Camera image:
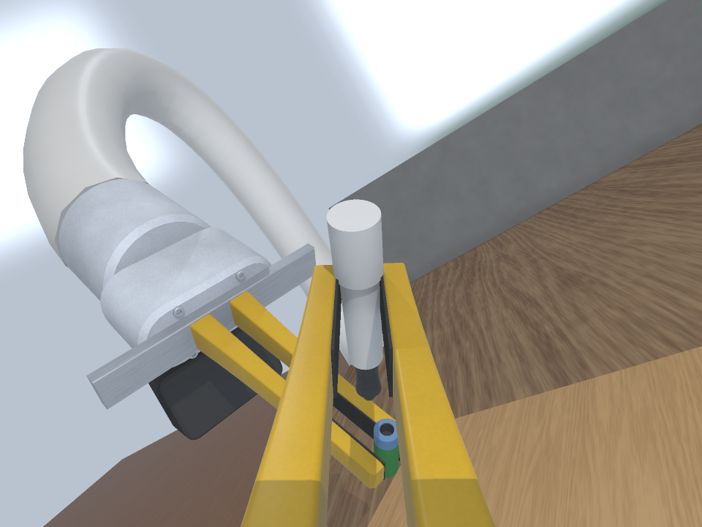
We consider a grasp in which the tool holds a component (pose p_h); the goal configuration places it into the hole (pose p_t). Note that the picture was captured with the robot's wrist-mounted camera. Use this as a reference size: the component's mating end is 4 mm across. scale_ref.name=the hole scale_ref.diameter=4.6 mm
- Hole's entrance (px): [386, 429]
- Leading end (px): [369, 395]
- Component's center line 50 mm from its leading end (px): [359, 279]
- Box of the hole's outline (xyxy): [380, 423, 393, 435]
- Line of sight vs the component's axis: 34°
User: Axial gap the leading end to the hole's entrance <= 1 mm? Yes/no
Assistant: No
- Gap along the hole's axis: 19.4 mm
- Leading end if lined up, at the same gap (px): [387, 394]
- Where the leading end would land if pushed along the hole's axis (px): [369, 430]
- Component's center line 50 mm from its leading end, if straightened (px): [367, 273]
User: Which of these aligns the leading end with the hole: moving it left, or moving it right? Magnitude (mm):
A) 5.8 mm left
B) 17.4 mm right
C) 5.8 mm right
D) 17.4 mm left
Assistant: C
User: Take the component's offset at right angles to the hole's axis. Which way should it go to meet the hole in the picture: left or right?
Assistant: Right
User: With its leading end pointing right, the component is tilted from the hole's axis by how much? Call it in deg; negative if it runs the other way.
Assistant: +2
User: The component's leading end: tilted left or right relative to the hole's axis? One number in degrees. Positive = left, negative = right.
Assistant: -2
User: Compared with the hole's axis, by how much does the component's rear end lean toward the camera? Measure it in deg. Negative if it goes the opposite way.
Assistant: +3
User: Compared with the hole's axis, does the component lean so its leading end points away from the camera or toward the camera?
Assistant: Away
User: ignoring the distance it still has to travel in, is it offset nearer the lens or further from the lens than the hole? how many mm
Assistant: nearer the lens, 0.6 mm
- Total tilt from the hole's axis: 4°
